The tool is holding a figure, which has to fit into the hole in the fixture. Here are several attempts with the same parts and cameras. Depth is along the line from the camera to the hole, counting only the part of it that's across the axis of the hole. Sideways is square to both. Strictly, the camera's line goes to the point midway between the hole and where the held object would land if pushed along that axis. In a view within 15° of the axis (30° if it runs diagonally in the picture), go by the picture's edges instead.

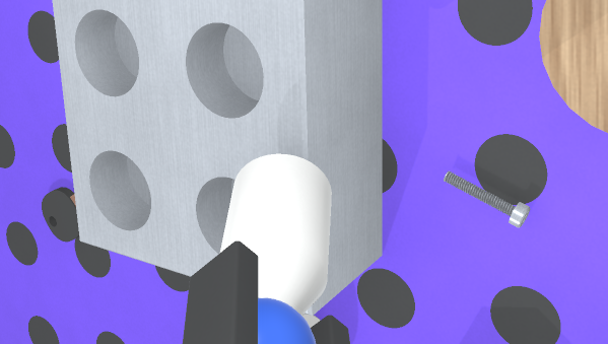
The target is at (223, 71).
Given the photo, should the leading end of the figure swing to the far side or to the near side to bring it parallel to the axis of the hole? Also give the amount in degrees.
Near side, 17°
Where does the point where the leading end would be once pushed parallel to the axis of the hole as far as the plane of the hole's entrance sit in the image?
(298, 181)
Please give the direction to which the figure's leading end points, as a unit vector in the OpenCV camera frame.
[0.07, -0.55, 0.83]

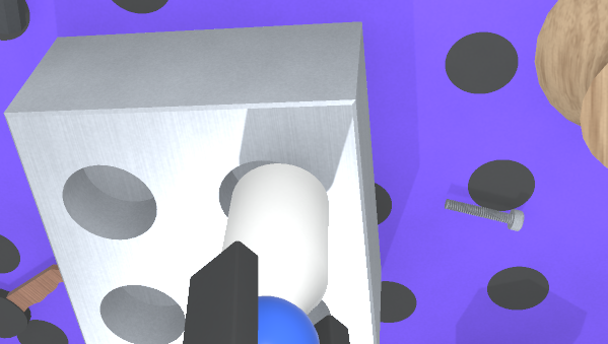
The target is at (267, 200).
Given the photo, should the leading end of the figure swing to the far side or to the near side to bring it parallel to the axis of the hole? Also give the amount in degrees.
Near side, 5°
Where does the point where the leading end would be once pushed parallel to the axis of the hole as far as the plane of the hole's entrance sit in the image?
(282, 189)
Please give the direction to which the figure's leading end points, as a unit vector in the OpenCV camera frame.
[0.04, -0.48, 0.88]

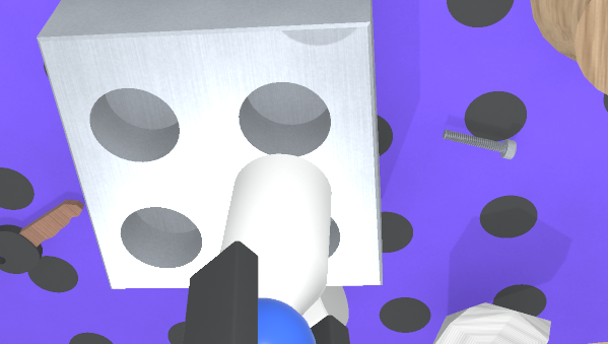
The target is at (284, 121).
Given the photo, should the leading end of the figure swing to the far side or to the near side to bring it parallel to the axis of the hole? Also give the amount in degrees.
0°
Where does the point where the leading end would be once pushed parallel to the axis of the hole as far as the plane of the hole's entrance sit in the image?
(291, 123)
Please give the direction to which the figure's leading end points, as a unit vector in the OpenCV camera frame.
[0.07, -0.55, 0.83]

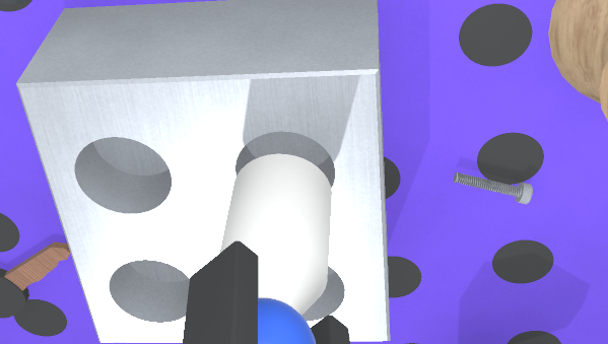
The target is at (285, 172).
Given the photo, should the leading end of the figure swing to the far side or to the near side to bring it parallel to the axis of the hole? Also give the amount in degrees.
0°
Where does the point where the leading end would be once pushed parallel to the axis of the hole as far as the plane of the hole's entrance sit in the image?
(285, 172)
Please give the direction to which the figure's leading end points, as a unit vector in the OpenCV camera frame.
[0.07, -0.55, 0.83]

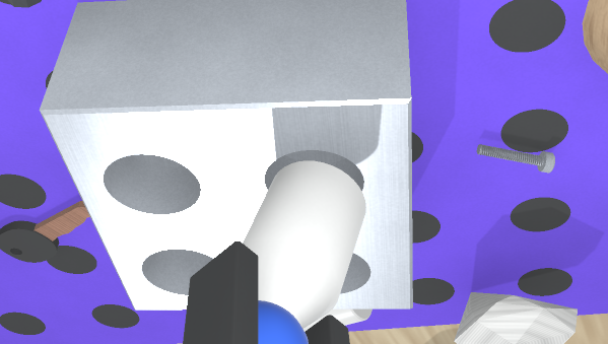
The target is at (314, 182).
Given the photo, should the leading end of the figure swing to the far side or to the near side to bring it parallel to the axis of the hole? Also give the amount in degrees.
Near side, 13°
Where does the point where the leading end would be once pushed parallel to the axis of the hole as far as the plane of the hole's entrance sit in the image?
(319, 175)
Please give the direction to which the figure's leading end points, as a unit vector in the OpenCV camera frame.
[0.27, -0.53, 0.80]

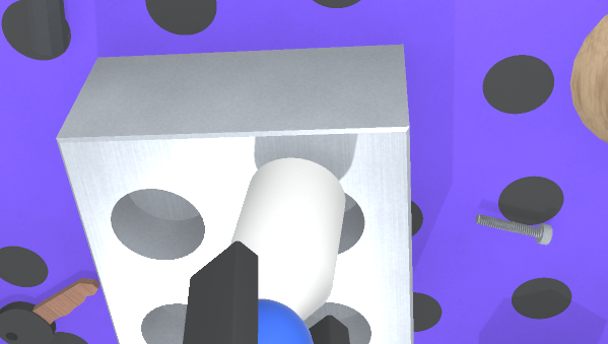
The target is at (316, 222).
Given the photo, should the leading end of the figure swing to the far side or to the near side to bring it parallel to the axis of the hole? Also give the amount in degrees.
Near side, 1°
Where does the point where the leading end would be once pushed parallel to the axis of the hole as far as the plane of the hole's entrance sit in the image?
(298, 180)
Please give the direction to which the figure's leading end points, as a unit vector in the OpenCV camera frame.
[0.15, -0.54, 0.83]

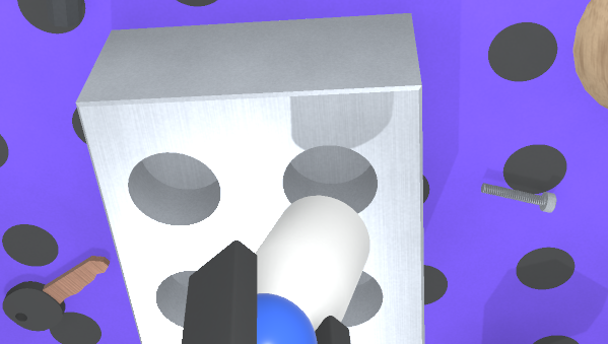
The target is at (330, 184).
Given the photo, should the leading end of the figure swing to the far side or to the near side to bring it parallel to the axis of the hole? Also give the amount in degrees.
Near side, 15°
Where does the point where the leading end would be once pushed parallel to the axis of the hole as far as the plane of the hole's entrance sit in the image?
(324, 194)
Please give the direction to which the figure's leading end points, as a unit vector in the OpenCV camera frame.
[0.27, -0.29, 0.92]

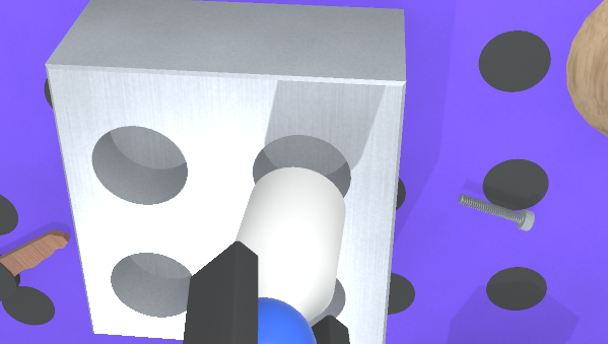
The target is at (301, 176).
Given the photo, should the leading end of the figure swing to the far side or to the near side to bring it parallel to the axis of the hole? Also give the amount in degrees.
Near side, 3°
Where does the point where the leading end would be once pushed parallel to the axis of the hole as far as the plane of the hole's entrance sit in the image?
(300, 183)
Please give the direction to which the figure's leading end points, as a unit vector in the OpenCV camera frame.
[0.14, -0.47, 0.87]
